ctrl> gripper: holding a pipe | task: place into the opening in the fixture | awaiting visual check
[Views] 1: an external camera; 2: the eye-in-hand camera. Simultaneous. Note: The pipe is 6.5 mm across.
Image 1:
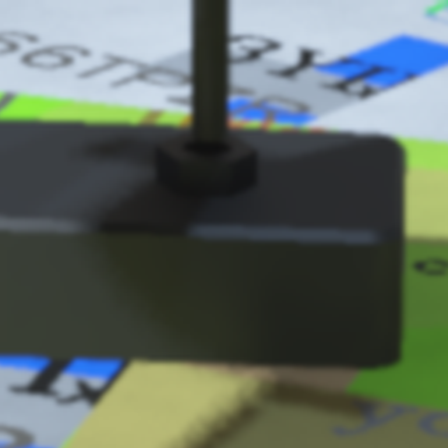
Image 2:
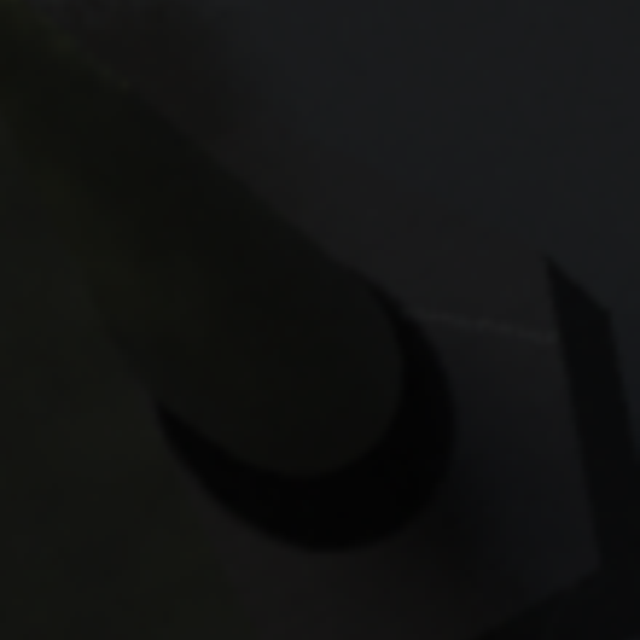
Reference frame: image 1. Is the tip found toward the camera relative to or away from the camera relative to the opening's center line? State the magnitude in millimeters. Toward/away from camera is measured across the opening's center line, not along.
Away, 0.5 mm
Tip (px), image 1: (210, 134)
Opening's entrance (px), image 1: (206, 147)
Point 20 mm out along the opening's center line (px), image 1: (206, 28)
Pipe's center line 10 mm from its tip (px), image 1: (210, 75)
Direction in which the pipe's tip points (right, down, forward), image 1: [-0.06, 0.88, 0.47]
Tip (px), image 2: (280, 354)
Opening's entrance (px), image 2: (299, 397)
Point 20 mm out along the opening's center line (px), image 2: (28, 191)
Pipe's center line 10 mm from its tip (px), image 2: (150, 254)
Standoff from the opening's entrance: 2.0 mm
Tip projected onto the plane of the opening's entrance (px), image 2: (304, 373)
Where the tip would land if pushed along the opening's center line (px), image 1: (210, 146)
